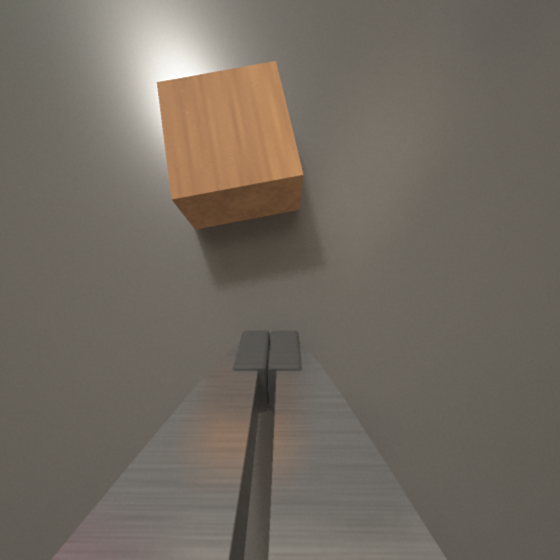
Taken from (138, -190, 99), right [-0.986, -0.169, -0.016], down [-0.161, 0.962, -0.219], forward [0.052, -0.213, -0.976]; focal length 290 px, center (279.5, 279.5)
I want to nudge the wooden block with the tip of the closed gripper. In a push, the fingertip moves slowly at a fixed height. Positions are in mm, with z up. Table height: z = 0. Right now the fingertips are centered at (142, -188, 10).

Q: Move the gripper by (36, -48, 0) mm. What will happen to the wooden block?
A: It slides, and turns clockwise by about 25° (seen from above).

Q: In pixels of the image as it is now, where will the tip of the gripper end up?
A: (191, 187)

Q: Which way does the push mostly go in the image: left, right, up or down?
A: up

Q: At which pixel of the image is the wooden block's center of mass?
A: (232, 150)

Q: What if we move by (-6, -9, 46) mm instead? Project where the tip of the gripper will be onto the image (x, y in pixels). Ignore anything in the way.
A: (306, 298)

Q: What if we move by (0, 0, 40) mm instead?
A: (259, 354)
